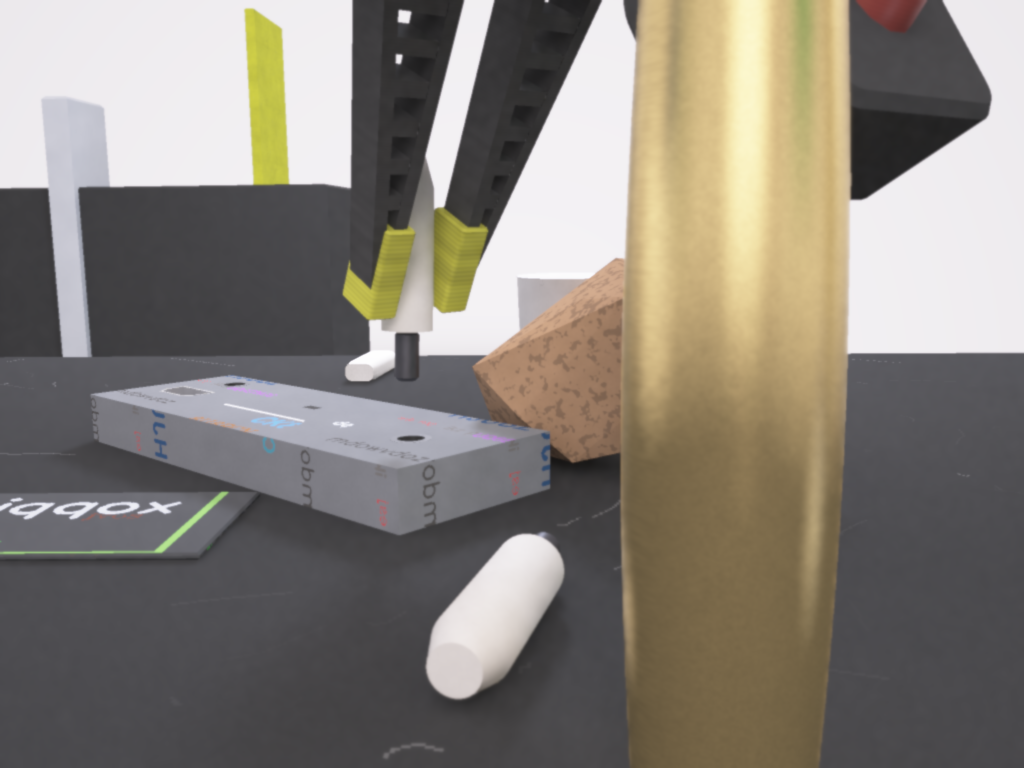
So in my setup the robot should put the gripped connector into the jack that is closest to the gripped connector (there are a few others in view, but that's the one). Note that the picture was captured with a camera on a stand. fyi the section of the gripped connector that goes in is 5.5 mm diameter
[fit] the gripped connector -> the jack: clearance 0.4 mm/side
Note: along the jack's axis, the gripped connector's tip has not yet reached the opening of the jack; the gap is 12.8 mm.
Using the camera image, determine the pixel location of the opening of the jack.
(410, 438)

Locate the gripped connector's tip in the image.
(406, 380)

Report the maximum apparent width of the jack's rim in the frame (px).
28

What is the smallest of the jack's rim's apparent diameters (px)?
6

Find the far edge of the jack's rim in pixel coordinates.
(410, 435)

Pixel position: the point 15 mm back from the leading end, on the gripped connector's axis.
(407, 312)

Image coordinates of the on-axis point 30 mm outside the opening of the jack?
(407, 302)

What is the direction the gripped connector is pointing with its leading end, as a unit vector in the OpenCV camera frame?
[-0.02, 0.99, 0.13]

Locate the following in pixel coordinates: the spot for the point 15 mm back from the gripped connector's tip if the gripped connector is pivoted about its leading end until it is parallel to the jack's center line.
(404, 312)

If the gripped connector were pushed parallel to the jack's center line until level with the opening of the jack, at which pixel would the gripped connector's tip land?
(408, 437)

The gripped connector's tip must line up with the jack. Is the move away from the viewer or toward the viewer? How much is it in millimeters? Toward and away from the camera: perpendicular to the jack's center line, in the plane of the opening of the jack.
1.1 mm toward

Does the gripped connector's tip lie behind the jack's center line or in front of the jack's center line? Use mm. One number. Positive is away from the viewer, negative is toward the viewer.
1.1

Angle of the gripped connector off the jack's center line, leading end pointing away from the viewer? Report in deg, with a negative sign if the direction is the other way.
-1.4

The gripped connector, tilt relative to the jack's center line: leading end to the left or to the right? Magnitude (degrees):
2.0° left
